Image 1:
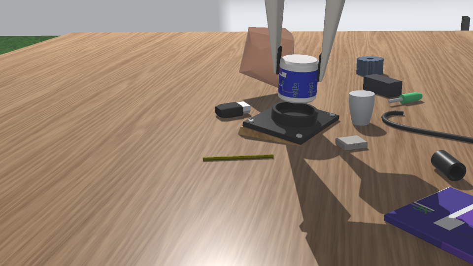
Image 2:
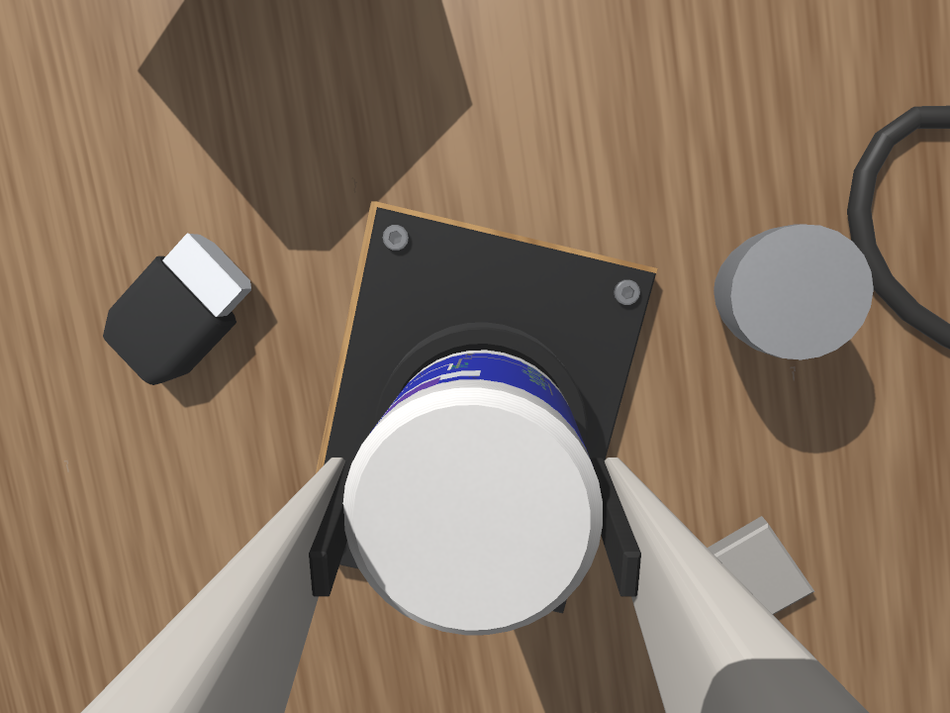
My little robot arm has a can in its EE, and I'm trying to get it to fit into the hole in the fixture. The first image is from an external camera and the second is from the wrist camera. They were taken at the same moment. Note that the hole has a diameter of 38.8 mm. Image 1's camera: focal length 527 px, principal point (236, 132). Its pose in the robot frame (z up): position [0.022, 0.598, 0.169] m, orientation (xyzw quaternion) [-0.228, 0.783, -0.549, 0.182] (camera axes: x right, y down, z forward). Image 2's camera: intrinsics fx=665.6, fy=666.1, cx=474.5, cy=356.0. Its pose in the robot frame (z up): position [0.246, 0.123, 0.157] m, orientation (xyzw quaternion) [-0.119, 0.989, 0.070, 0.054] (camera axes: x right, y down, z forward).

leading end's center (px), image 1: (296, 97)
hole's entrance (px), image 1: (295, 108)
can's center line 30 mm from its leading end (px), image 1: (299, 67)
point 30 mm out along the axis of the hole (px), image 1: (298, 79)
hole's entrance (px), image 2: (480, 433)
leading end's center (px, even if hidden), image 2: (481, 441)
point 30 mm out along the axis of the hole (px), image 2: (482, 481)
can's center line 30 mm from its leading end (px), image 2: (474, 497)
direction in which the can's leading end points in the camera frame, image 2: [0.05, -0.16, 0.99]
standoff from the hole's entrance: 10.9 mm
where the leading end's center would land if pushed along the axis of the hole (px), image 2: (481, 427)
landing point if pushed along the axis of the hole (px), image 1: (295, 108)

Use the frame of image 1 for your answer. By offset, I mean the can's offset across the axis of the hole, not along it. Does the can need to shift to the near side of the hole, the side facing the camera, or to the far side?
near

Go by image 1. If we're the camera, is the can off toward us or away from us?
away from us

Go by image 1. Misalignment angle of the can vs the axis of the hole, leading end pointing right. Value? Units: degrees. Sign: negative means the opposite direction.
3

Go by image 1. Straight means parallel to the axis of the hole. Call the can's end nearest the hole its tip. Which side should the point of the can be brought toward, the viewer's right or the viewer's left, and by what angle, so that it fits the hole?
The viewer's left, 3°

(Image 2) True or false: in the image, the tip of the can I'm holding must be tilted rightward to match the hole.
False
